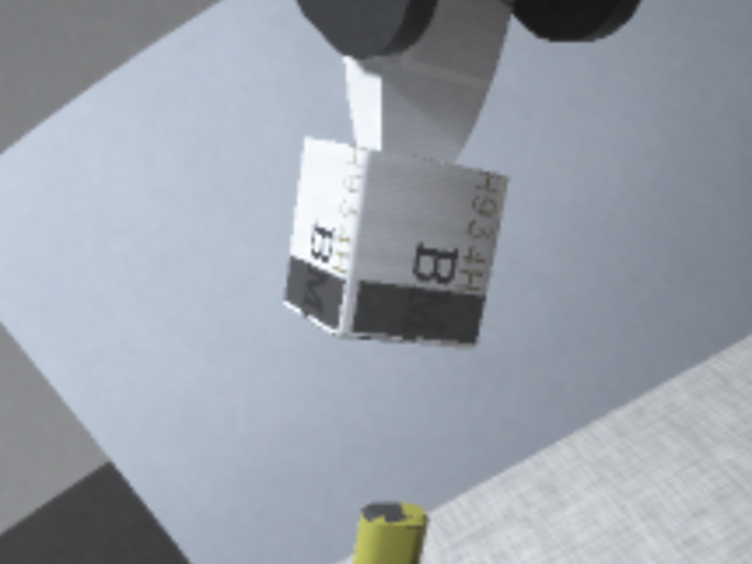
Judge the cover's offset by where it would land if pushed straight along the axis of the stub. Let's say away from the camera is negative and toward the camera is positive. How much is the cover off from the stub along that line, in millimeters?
+1.7 mm
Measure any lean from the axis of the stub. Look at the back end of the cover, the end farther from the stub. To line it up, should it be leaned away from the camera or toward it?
Toward it
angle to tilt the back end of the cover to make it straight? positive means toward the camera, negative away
+5°
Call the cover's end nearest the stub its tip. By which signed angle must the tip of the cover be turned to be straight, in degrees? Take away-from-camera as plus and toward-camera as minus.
+5°
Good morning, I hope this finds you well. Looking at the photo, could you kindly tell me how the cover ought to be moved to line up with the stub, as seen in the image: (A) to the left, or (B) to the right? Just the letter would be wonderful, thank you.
B
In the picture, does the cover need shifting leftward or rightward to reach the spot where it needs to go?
It needs shifting rightward.
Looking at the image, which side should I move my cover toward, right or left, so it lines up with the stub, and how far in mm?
Right, 3.9 mm
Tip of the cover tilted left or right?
Left
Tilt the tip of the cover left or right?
Right
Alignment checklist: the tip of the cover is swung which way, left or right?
left
